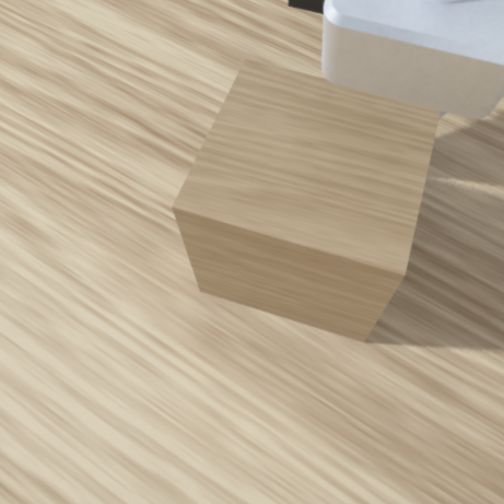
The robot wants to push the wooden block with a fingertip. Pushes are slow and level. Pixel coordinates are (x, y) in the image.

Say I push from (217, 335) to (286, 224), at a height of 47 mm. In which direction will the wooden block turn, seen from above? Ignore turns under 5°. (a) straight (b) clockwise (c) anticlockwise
a
